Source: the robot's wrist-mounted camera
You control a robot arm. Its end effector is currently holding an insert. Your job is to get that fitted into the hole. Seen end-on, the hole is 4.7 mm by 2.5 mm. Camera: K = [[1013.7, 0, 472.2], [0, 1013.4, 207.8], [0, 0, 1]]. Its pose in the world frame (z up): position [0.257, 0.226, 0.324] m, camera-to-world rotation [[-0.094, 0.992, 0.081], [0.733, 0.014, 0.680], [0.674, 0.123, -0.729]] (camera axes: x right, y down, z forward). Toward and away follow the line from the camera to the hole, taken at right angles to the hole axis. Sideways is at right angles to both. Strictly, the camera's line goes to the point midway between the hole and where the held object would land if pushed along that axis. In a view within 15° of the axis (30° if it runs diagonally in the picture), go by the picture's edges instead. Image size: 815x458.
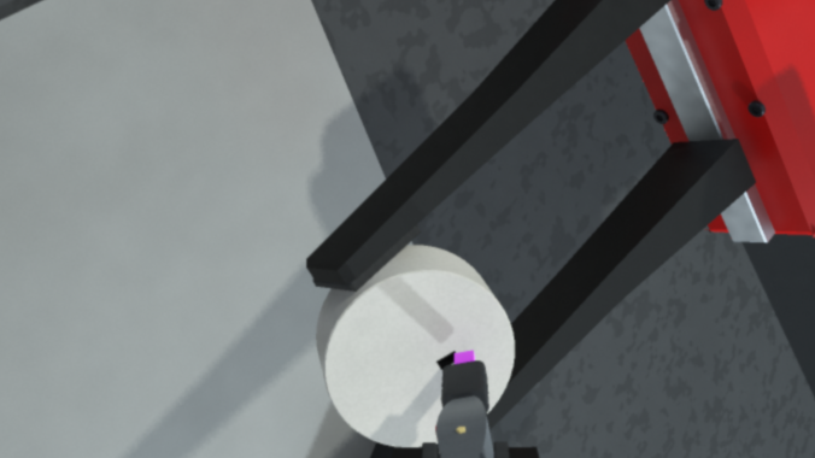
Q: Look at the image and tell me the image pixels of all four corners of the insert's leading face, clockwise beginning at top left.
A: (454, 352), (473, 349), (475, 358), (456, 361)
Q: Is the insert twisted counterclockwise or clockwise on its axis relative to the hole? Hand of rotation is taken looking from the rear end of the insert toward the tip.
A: Clockwise
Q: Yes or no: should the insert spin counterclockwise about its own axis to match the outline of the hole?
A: Yes
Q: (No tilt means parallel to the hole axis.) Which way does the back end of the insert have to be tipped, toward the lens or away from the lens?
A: Away from the lens
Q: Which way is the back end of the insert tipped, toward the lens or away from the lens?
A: Toward the lens
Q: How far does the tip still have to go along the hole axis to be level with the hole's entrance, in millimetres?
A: 2 mm
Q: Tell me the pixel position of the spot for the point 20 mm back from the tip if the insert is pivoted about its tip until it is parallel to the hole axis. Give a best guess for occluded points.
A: (489, 399)
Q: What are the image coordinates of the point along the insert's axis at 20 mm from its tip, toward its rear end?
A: (465, 391)
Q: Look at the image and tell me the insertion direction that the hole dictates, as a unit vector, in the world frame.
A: [-0.20, 0.45, -0.87]
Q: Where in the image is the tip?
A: (464, 355)
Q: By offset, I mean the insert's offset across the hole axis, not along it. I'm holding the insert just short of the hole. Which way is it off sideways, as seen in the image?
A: Right.
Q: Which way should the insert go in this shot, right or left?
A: It should go left.
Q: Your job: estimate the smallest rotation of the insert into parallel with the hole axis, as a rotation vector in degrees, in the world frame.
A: [-14, 2, 4]
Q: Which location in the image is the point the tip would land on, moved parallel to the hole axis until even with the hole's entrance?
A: (462, 351)
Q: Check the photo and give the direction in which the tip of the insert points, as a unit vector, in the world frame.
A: [-0.13, 0.66, -0.74]
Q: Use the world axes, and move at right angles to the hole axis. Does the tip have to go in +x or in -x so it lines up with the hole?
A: +x
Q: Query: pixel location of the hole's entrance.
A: (447, 360)
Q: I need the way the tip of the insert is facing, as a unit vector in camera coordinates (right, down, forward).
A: [-0.01, -0.21, 0.98]
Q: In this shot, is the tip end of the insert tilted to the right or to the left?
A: It's tilted to the right.
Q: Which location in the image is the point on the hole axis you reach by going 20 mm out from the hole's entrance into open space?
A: (470, 404)
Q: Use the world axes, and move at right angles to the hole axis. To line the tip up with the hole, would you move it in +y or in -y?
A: -y
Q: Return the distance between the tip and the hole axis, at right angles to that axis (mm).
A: 4
